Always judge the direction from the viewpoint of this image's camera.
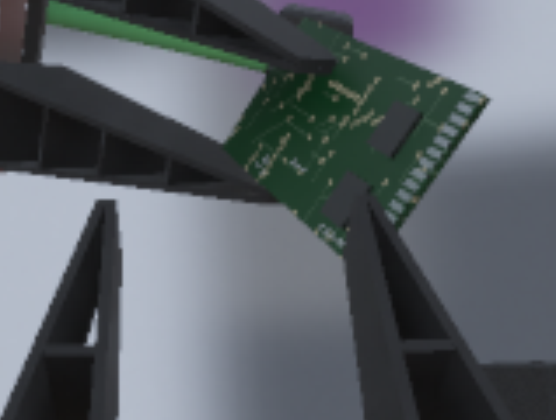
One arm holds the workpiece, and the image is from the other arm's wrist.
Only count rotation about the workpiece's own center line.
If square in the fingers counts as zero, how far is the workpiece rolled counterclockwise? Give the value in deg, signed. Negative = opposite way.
-22.4

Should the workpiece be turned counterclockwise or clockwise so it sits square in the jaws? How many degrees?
counterclockwise, 22.4°
